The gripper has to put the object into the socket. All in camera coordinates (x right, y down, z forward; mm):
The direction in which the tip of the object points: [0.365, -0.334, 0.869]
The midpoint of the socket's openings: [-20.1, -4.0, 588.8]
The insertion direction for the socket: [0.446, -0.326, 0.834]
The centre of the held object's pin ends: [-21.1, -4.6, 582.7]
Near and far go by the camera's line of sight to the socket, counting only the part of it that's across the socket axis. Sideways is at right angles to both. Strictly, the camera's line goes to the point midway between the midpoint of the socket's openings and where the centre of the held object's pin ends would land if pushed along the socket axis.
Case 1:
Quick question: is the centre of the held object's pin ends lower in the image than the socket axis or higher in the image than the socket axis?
higher
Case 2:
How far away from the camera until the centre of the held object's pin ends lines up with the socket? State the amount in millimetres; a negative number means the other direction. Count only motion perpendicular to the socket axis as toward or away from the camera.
2.9
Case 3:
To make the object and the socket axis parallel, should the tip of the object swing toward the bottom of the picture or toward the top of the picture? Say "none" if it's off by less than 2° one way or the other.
down
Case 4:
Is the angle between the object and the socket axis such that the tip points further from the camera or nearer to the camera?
further
